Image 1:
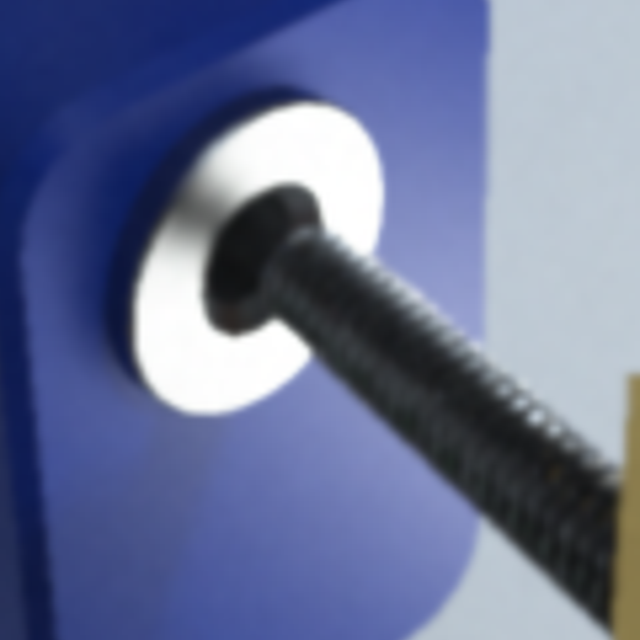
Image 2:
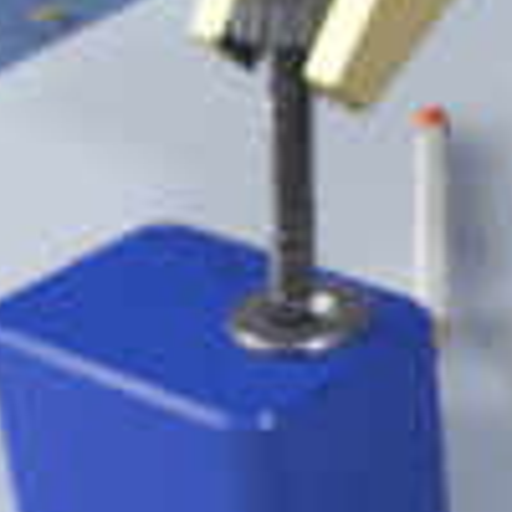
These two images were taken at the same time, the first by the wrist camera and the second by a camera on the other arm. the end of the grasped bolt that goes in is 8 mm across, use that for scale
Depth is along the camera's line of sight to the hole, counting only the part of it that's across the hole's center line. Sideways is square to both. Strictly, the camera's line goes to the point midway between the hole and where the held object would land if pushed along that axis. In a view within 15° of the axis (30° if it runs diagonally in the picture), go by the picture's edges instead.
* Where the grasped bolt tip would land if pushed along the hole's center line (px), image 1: (275, 253)
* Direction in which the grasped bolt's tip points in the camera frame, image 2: [-0.03, 0.93, 0.36]
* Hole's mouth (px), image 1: (264, 259)
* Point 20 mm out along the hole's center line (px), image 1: (469, 390)
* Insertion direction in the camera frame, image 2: [0.06, 0.88, 0.48]
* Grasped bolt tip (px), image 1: (303, 271)
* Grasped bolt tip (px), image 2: (293, 297)
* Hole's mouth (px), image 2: (299, 311)
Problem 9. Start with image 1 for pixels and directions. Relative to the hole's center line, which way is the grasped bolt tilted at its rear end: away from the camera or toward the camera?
Toward
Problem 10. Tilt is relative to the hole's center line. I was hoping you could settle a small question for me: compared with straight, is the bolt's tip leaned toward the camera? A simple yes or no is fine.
No
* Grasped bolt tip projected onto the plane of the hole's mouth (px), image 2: (295, 313)
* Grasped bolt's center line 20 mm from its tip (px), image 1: (480, 430)
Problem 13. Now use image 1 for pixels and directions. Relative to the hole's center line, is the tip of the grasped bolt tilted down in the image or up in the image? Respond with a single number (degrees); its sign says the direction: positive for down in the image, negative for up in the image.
-7.1
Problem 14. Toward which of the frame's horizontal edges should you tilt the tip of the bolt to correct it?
Toward the bottom edge
